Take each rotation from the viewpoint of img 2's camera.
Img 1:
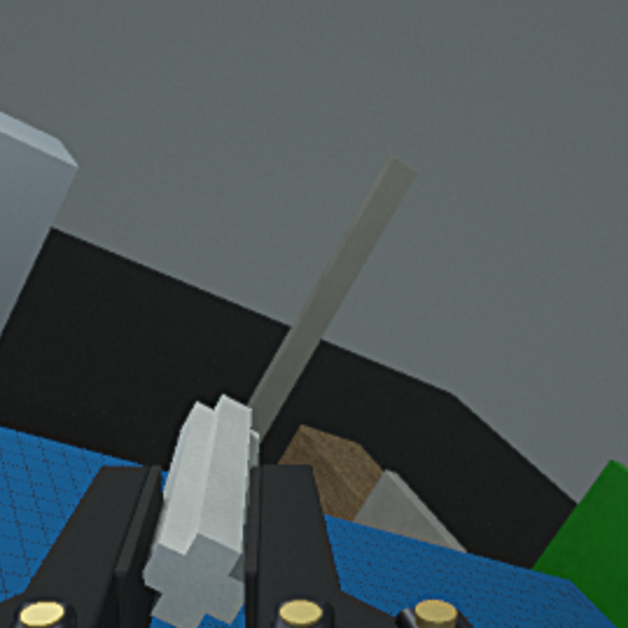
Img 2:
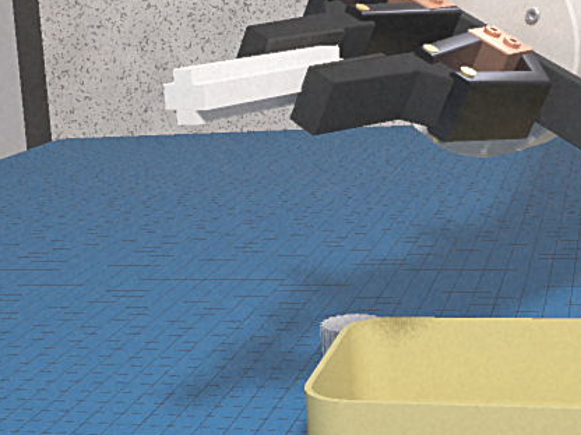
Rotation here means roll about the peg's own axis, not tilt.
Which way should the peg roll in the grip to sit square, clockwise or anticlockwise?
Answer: Clockwise
